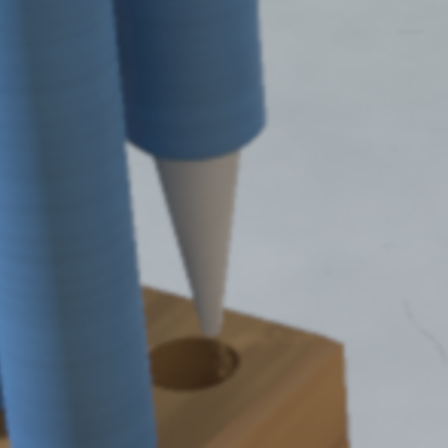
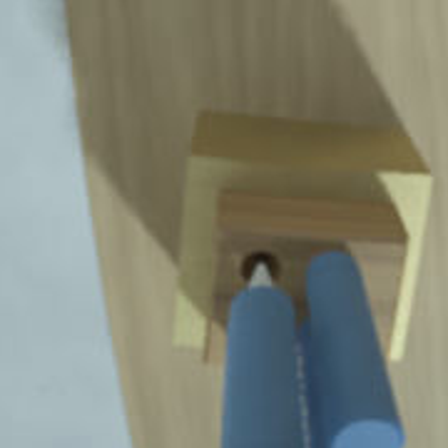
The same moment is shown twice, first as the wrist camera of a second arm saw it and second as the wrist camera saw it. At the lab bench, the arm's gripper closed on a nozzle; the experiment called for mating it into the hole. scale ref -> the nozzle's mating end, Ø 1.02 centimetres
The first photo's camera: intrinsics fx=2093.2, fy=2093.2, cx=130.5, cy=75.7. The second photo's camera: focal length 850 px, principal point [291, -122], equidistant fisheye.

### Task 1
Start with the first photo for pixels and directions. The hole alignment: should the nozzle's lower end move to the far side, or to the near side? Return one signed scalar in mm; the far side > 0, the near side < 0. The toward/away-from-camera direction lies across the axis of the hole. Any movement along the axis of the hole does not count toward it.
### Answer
1.6

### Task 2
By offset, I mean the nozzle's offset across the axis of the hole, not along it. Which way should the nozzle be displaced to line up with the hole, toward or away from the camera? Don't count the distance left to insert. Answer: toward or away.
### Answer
away

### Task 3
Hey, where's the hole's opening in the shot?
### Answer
[190, 363]

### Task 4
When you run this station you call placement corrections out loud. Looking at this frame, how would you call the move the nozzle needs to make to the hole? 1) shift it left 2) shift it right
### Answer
1

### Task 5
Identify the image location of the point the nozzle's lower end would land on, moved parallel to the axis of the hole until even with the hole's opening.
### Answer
[215, 369]

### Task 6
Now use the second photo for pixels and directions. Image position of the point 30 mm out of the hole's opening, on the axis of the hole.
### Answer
[261, 322]

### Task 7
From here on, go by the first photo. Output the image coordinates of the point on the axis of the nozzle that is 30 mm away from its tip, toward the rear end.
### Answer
[190, 86]

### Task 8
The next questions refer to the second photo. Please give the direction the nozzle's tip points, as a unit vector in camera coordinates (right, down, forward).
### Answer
[-0.04, -0.01, 1.00]

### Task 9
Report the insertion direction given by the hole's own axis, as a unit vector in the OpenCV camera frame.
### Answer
[-0.04, -0.01, 1.00]

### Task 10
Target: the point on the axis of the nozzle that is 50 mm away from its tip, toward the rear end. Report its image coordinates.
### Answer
[263, 366]

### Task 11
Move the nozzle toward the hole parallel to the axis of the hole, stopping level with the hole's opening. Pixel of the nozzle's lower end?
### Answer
[260, 258]

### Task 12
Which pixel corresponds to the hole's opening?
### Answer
[260, 268]

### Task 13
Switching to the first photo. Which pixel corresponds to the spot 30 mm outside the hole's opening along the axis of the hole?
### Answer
[167, 124]

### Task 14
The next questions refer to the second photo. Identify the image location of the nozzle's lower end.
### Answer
[261, 266]

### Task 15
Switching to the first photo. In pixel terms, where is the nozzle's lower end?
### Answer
[211, 331]
